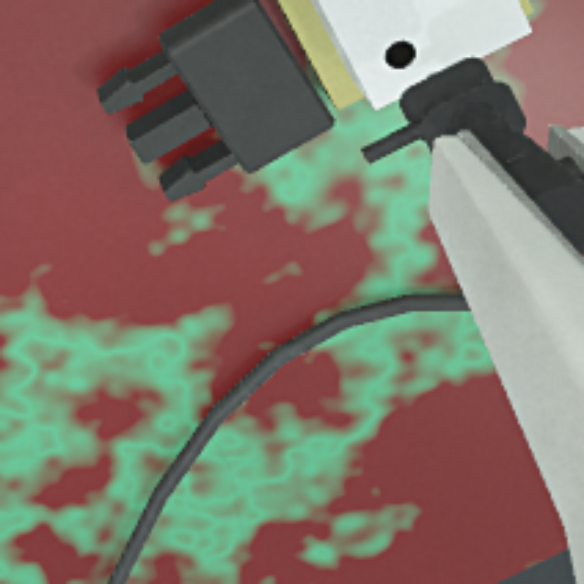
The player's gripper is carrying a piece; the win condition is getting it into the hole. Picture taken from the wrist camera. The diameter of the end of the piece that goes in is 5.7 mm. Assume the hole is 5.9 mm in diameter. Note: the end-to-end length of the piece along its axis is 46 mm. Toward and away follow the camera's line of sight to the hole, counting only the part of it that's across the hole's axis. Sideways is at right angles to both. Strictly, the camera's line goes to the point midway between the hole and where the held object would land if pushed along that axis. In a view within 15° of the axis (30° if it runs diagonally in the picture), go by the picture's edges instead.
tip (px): (435, 84)
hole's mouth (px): (400, 54)
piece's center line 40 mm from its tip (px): (542, 201)
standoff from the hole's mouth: 9.0 mm
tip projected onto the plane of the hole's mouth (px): (416, 63)
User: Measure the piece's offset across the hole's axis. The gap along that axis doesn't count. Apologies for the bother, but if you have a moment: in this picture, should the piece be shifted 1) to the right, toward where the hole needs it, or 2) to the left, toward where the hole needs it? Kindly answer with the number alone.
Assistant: 2
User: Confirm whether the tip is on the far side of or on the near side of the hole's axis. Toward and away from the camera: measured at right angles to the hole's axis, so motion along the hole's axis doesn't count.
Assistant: far side
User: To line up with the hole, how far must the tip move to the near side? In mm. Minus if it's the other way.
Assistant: 3.6
